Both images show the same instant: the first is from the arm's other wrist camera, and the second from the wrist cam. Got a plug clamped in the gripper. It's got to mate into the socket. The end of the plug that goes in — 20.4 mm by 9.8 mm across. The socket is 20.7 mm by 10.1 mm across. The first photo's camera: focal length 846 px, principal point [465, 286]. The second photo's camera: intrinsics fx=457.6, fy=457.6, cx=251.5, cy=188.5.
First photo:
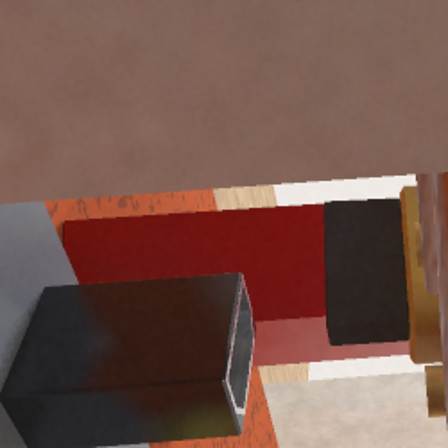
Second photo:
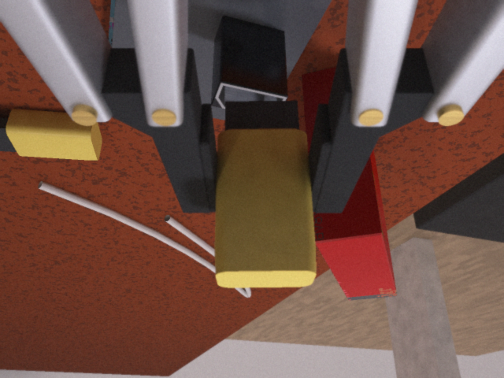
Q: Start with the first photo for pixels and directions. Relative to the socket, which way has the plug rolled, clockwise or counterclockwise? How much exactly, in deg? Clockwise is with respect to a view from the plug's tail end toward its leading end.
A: counterclockwise, 18°
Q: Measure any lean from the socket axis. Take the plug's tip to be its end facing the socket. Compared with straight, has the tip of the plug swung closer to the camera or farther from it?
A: closer
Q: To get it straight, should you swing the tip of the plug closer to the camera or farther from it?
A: farther
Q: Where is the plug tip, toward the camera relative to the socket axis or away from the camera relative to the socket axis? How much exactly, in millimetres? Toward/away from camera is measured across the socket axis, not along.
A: toward, 10.3 mm
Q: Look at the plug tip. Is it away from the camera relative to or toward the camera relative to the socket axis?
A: toward
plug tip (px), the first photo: [327, 279]
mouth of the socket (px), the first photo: [242, 351]
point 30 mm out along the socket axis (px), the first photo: [436, 336]
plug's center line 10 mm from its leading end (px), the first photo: [397, 275]
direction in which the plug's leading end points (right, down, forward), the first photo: [-0.99, 0.06, -0.10]
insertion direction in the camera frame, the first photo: [-1.00, 0.07, -0.06]
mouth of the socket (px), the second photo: [249, 101]
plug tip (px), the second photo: [261, 110]
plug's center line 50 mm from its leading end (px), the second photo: [265, 278]
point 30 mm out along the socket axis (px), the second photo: [249, 179]
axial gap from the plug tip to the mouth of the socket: 14.9 mm
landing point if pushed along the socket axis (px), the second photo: [260, 72]
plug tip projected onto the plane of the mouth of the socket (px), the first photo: [222, 287]
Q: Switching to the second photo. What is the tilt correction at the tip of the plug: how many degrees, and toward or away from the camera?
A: 3° away from the camera
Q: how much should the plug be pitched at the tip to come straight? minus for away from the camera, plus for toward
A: -3°
